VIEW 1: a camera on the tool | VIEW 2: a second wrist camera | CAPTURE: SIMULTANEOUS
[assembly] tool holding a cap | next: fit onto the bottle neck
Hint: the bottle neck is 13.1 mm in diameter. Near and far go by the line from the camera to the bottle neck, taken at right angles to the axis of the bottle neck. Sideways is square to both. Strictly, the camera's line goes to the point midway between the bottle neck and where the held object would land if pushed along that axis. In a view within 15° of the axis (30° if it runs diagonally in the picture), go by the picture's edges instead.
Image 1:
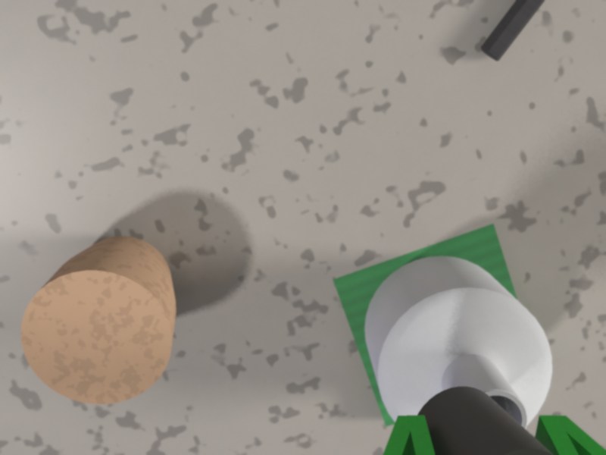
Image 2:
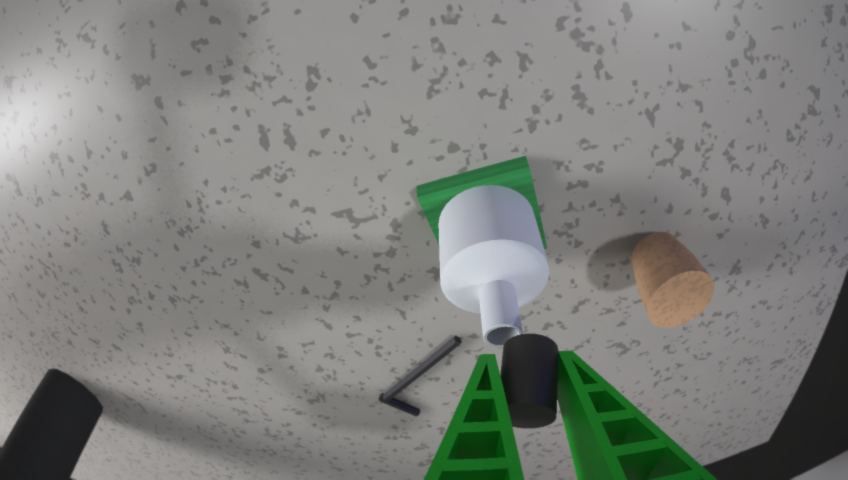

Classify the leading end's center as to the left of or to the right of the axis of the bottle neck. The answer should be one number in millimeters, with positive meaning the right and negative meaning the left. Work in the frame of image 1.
-7
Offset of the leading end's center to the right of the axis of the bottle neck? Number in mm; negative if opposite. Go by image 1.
-7
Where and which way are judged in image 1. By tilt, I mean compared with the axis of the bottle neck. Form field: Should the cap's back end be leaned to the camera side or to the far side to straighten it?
The back end should be leaned 5° to the camera side.
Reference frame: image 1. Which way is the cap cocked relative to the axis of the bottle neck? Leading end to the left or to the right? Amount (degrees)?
Left, 10°
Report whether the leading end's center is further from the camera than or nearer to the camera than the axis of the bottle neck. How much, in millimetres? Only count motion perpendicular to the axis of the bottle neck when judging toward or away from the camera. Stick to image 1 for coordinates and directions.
Nearer, 5 mm
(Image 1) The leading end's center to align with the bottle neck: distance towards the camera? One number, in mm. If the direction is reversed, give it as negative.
-5
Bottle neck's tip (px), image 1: (494, 421)
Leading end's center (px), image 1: (456, 430)
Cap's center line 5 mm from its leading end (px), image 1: (467, 443)
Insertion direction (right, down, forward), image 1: [-0.01, -0.18, 0.98]
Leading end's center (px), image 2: (530, 349)
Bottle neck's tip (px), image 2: (503, 336)
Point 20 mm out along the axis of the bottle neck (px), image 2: (509, 390)
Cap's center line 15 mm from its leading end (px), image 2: (528, 389)
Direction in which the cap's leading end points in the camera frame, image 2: [0.20, -0.67, 0.72]
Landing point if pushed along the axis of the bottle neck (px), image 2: (528, 336)
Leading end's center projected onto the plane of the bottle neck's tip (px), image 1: (450, 418)
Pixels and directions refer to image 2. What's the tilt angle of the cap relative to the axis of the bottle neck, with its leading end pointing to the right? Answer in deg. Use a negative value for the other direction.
11
